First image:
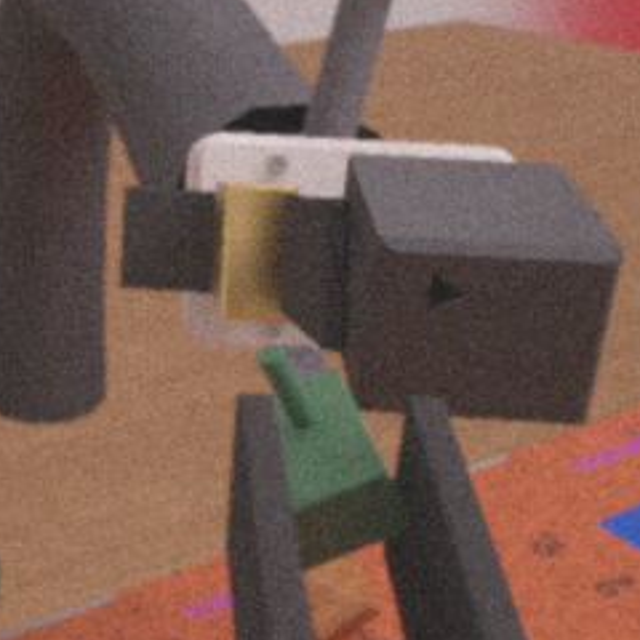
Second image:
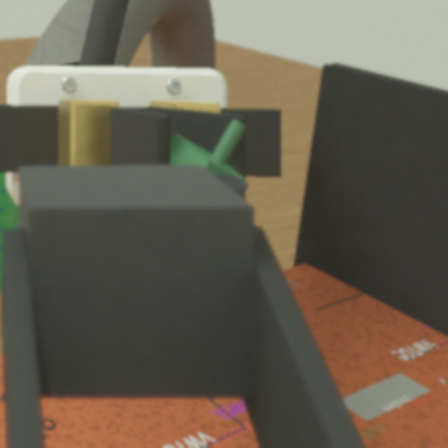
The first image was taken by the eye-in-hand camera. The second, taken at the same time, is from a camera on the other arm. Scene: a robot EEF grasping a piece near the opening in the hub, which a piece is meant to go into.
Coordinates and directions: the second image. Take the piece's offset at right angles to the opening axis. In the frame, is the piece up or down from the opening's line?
It's down from the line in the frame.
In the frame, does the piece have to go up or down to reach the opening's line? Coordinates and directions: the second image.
It has to go up in the frame.
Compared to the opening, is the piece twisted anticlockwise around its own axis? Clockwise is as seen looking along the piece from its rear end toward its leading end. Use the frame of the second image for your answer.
Yes
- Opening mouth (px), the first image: [442, 293]
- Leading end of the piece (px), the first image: [296, 351]
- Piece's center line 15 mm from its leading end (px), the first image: [315, 429]
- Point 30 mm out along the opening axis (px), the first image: [506, 438]
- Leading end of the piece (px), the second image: [238, 194]
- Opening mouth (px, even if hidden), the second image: [147, 204]
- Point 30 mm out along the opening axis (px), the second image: [116, 165]
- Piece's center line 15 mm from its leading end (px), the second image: [212, 176]
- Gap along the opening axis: 13 mm
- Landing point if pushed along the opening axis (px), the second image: [263, 213]
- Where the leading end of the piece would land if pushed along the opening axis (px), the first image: [285, 296]
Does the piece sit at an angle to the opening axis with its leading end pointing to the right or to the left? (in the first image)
Left
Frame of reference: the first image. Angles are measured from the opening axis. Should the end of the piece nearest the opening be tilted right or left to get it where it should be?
right
